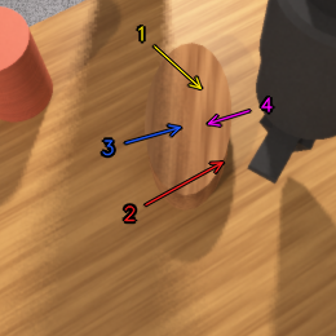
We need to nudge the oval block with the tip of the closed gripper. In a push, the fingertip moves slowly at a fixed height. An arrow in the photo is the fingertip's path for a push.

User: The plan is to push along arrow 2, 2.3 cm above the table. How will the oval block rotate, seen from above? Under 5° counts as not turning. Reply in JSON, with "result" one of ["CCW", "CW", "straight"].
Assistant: {"result": "CCW"}
